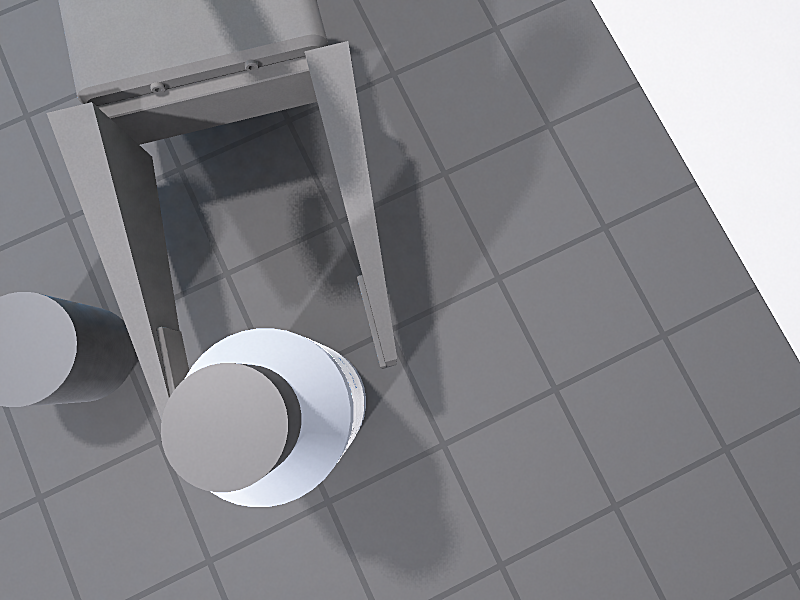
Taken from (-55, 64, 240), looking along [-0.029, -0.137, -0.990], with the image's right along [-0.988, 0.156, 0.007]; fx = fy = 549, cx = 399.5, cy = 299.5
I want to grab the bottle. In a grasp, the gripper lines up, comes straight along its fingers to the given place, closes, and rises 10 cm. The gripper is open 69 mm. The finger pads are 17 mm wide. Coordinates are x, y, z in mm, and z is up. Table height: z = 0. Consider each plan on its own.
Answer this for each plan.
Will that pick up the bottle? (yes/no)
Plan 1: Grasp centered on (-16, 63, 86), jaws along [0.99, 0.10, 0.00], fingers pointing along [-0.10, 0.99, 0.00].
yes
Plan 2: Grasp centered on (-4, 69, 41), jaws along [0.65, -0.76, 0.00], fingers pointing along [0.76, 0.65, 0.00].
yes
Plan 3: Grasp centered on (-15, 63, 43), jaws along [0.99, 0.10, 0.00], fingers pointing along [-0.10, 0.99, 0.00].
yes
